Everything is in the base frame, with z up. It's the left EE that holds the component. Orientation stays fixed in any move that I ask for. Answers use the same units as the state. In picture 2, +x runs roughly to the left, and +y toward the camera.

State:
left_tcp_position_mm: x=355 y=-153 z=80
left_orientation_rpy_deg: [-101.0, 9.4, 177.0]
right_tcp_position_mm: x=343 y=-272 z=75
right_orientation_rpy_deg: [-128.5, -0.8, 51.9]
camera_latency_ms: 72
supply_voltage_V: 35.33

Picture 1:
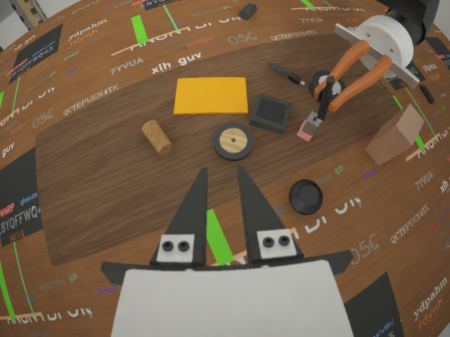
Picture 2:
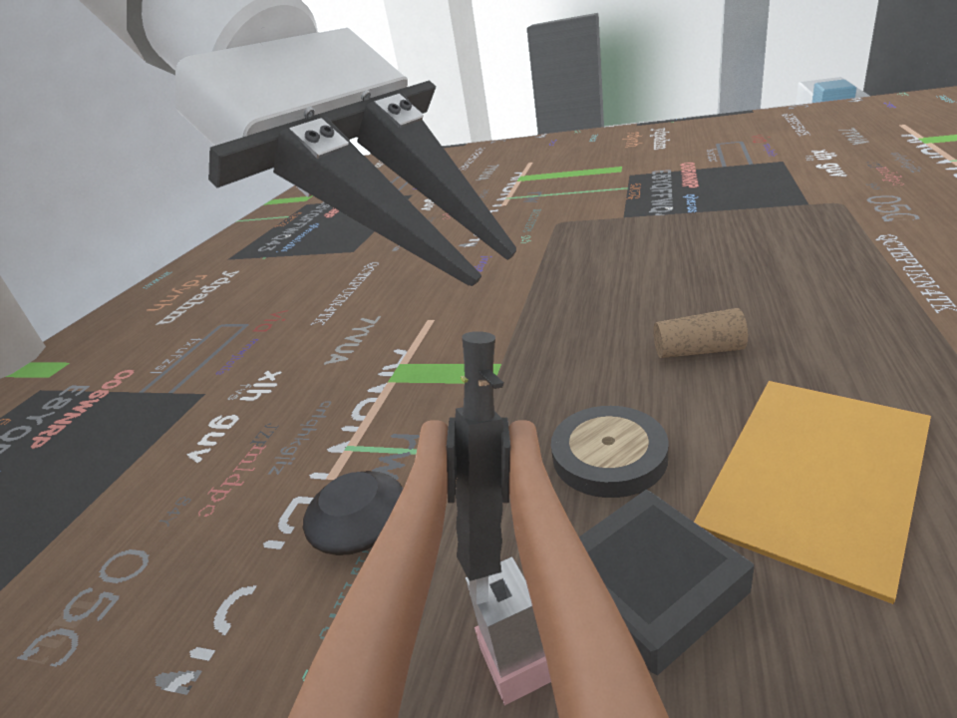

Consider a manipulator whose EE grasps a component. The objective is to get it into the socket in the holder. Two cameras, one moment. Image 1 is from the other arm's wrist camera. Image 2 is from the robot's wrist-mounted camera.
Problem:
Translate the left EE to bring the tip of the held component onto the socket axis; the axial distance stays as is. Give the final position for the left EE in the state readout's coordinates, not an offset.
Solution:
x=349 y=-155 z=80
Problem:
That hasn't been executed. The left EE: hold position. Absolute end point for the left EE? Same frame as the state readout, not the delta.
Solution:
x=355 y=-153 z=80
